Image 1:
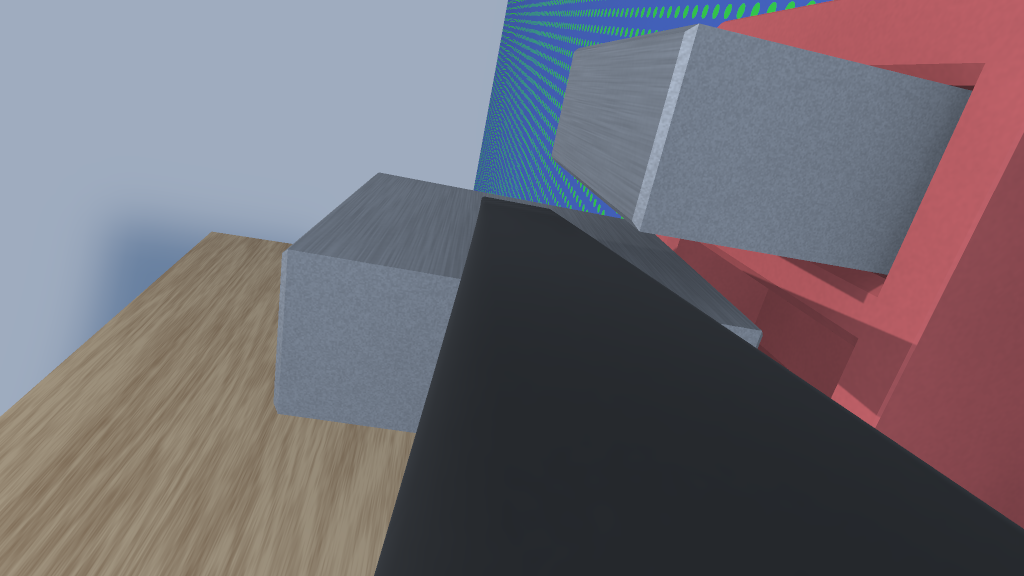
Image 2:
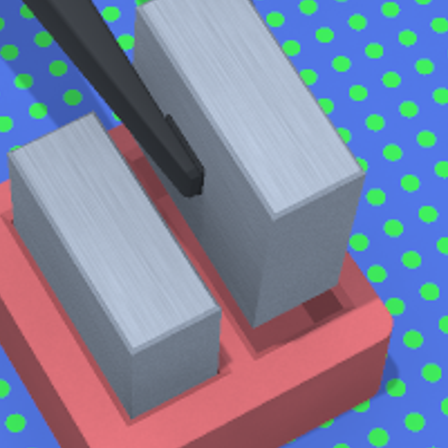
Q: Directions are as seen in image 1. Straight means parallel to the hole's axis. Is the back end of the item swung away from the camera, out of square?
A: Yes
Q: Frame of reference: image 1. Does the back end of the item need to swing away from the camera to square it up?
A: No
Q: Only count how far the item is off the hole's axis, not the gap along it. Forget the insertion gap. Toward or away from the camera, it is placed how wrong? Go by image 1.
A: Too much toward the camera
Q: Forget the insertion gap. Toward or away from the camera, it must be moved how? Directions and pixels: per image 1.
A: Away from the camera
